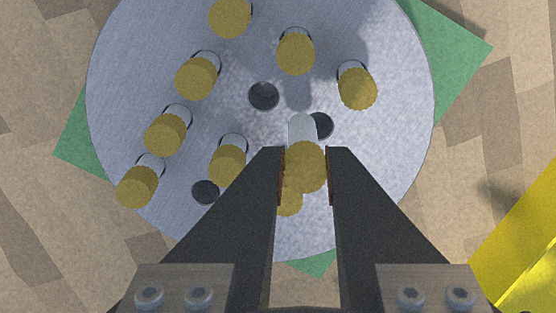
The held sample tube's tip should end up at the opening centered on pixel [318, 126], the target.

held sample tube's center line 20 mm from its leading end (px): [303, 149]

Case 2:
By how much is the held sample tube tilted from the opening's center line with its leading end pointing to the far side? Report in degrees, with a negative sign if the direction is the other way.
0
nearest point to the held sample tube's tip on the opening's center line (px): [319, 139]
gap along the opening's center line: 12 mm
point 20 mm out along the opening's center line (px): [320, 149]

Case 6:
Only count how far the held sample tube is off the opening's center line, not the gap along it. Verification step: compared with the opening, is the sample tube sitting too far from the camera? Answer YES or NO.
NO

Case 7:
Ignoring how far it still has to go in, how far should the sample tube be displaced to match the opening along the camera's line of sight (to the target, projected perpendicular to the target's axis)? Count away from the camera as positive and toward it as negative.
+7 mm
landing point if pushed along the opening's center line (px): [301, 112]
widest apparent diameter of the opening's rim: 30 px
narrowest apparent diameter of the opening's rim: 27 px
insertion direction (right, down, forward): [-0.02, -0.32, 0.95]
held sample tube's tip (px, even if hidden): [301, 124]

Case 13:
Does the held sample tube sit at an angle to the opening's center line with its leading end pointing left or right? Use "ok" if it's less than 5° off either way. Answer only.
ok
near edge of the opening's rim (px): [317, 113]
